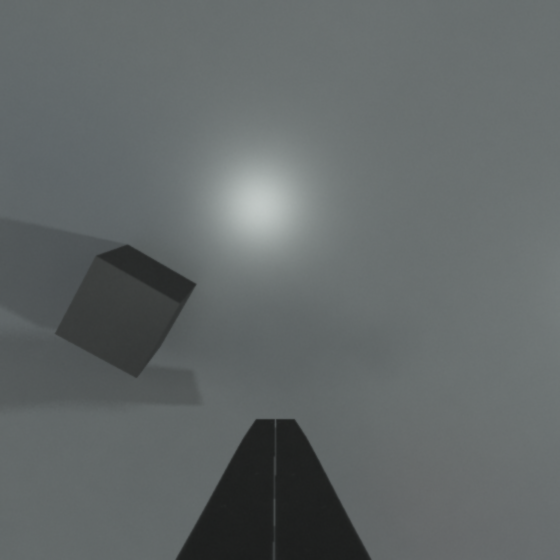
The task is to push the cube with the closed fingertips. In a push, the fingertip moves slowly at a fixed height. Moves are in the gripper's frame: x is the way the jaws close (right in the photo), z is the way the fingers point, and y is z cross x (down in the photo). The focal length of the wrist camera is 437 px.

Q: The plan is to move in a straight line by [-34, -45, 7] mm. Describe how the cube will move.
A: It slides, and turns counterclockwise by about 40° (seen from above).
